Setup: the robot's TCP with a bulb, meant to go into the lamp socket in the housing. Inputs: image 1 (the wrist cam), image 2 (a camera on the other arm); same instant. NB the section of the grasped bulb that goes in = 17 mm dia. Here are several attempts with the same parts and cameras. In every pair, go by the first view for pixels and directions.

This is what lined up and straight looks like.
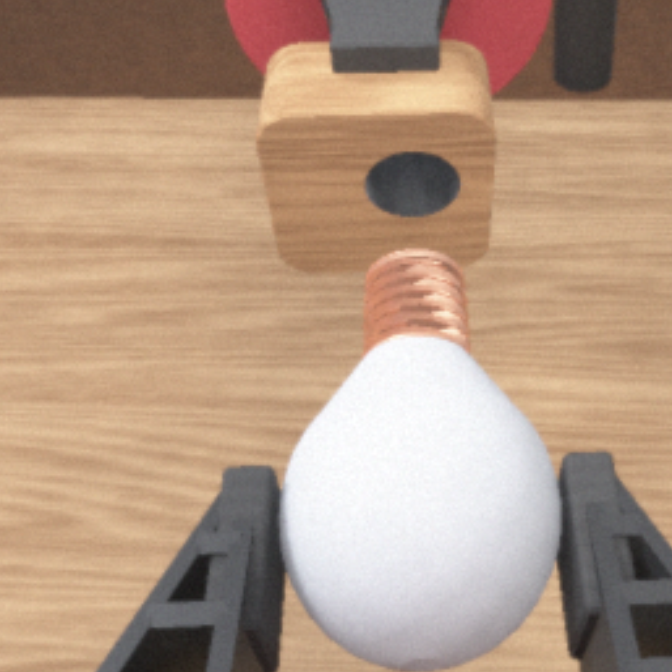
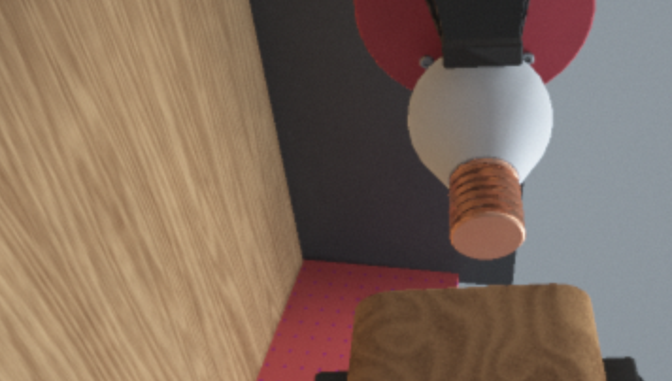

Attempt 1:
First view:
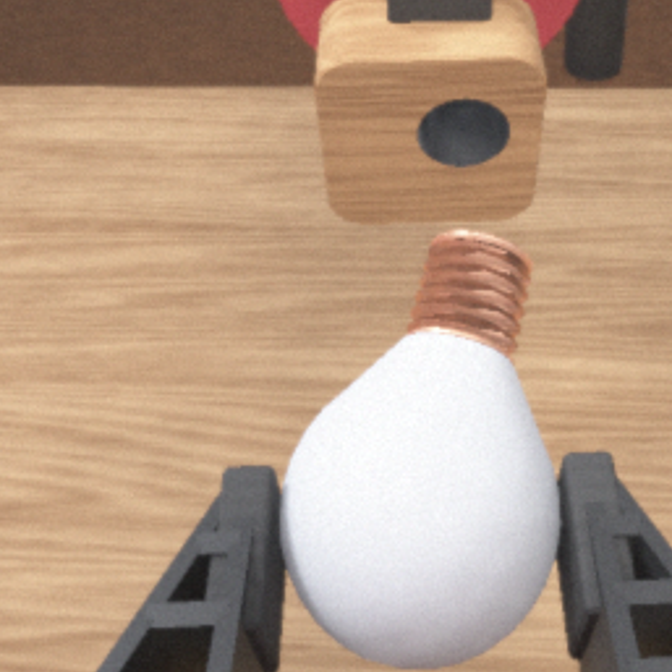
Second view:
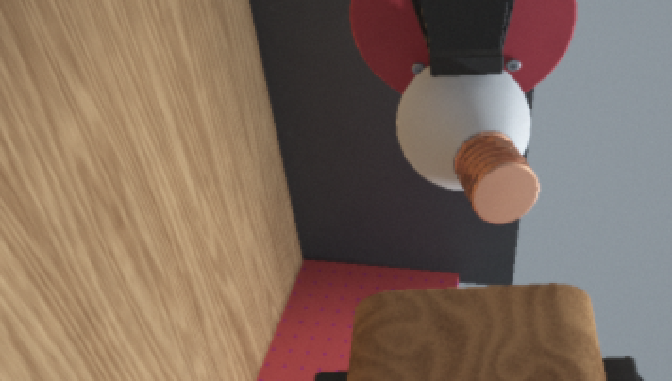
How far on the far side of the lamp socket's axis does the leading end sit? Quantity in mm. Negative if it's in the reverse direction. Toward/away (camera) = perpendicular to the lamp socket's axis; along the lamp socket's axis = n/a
-4.8
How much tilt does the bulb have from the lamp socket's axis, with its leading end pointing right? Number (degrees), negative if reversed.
17
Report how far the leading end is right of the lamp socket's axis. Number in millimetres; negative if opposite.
1.3

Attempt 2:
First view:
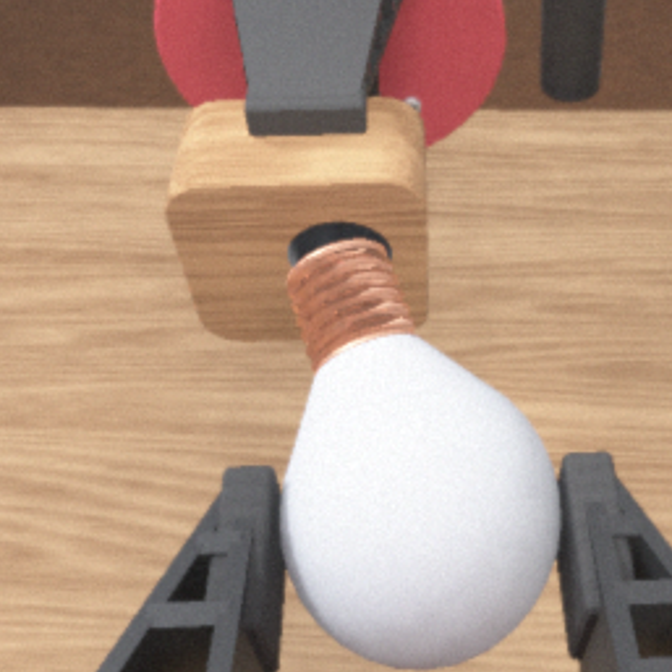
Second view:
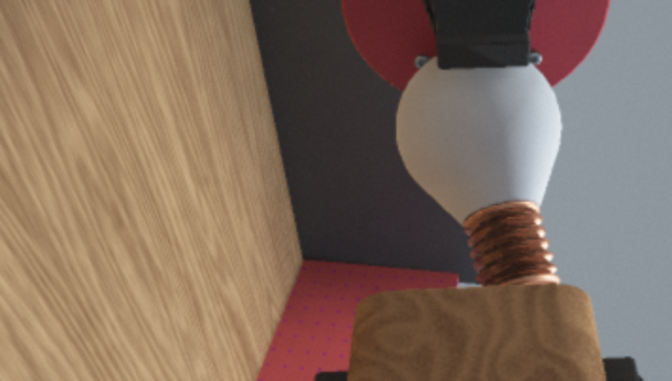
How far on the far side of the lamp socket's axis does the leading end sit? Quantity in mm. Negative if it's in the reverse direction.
-6.0
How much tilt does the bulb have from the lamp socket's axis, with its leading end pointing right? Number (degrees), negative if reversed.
-20
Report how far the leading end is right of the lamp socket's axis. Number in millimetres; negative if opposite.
-0.5
